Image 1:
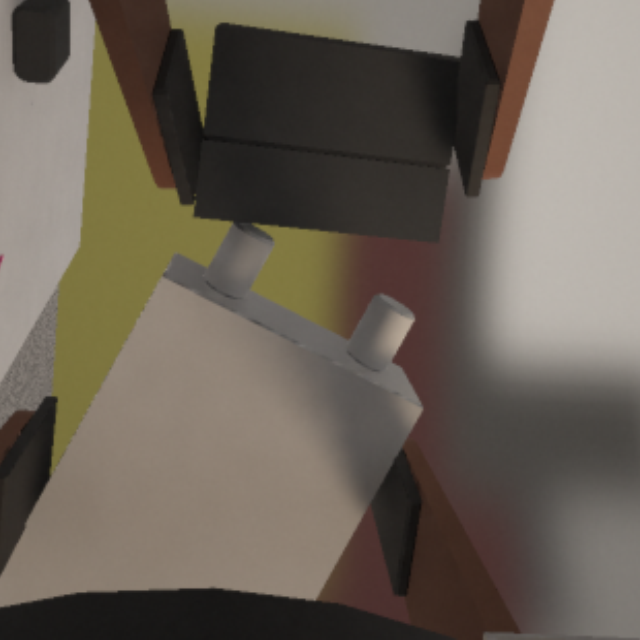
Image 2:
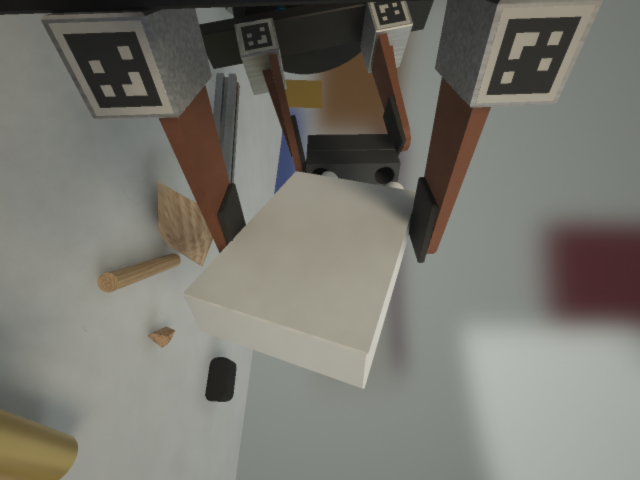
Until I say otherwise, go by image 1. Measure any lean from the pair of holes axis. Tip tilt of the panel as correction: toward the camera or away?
As correction, the tip should be tilted 4° toward the camera.
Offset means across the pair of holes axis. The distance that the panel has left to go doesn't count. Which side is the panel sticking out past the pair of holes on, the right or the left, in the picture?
right
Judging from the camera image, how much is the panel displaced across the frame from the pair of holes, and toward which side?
3.0 mm toward the right
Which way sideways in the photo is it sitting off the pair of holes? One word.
right
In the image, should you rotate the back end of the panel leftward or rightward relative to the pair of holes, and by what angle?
Rightward, 21°
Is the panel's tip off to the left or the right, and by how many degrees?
The right, 21°
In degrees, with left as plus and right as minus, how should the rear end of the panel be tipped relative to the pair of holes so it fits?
-21°
